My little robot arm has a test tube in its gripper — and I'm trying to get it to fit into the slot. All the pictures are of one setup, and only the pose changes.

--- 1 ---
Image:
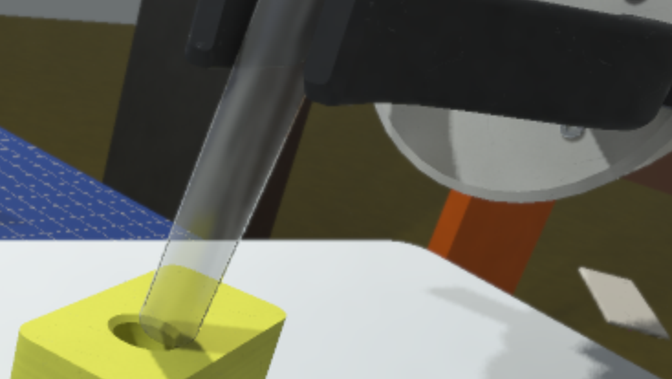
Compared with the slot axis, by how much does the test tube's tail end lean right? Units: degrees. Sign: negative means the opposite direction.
5

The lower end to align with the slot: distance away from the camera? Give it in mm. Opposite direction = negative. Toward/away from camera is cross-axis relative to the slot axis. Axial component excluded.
-1.1

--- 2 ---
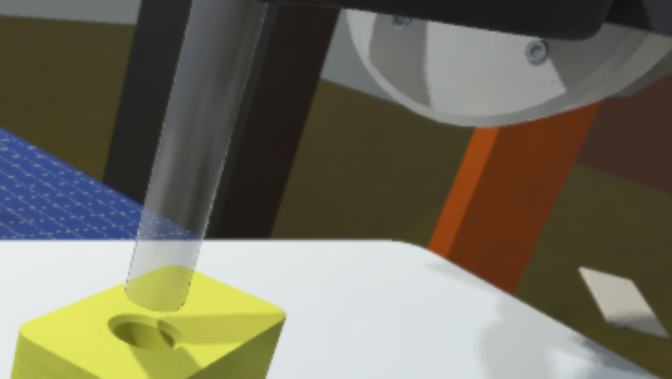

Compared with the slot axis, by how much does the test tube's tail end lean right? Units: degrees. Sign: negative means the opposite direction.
0

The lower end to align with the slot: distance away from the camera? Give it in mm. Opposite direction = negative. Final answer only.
0.0

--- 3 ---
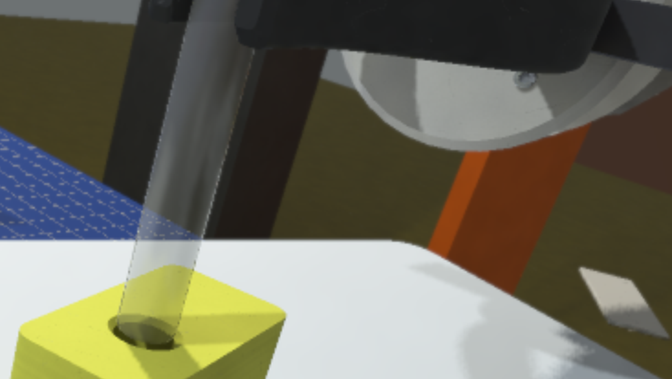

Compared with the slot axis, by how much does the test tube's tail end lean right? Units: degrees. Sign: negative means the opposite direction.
0

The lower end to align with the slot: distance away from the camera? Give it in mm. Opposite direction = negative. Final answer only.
-0.1

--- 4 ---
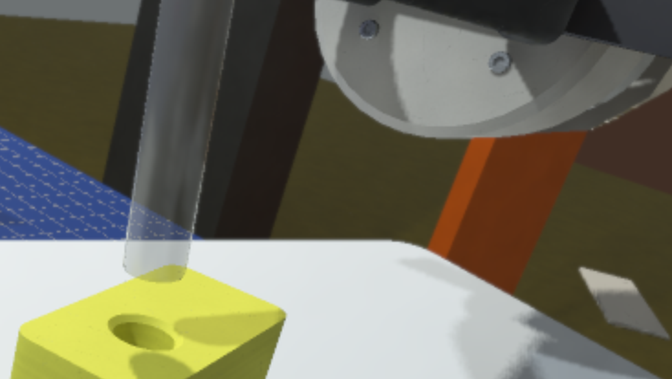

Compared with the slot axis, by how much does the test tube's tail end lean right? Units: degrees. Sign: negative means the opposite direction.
-5

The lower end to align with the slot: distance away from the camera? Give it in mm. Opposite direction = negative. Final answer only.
2.0

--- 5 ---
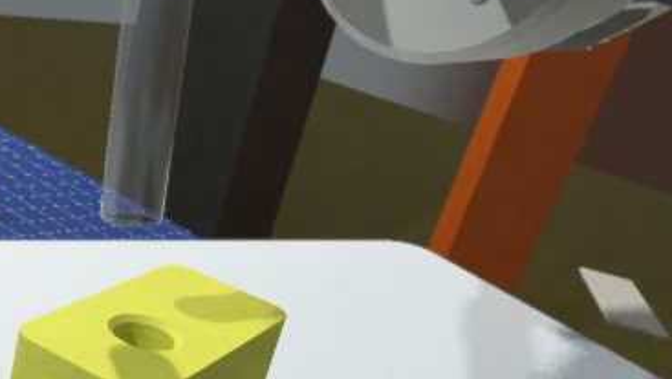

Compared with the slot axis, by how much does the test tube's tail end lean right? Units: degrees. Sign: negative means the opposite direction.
-6

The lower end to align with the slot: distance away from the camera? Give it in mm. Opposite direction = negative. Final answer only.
-4.3

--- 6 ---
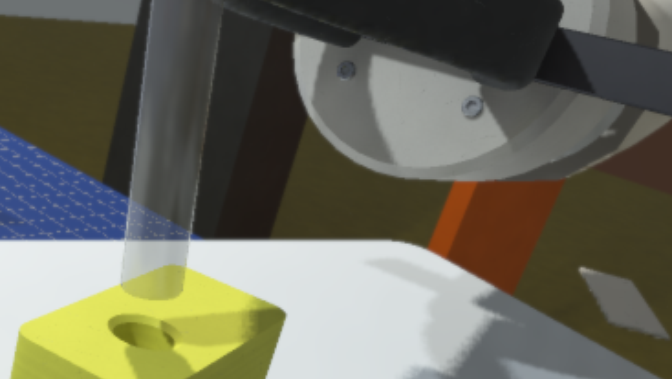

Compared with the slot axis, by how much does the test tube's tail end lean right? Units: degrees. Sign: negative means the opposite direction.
-7

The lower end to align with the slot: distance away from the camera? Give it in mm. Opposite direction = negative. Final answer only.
1.6

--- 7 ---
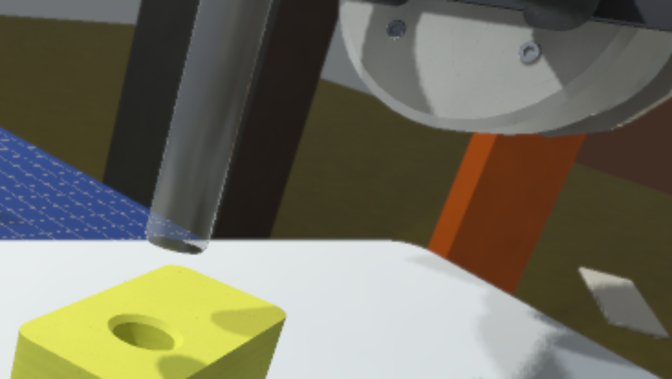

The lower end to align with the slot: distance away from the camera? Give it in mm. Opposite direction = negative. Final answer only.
-2.7

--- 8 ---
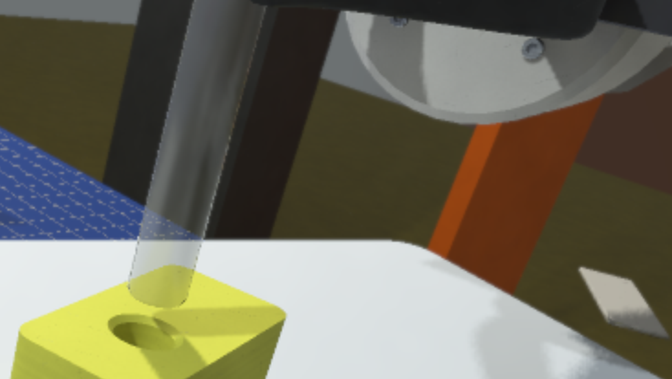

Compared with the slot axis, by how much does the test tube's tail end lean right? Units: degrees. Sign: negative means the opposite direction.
0

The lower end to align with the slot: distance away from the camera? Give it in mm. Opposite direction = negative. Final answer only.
-3.7
